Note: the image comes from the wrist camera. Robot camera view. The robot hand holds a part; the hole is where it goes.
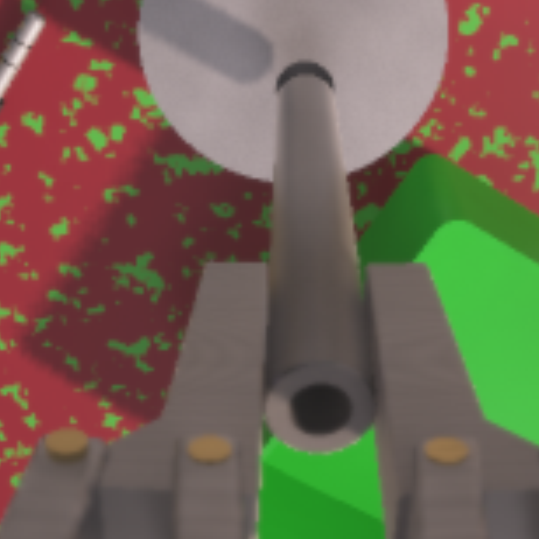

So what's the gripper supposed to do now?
It's lined up and straight, so guide it straight in.
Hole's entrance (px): x=304, y=89
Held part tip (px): x=305, y=103
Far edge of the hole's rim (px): x=306, y=117
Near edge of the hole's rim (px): x=303, y=61
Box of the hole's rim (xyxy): [275, 61, 334, 117]
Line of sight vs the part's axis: 17 deg
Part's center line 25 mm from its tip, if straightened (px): x=307, y=136
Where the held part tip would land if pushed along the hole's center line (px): x=305, y=89
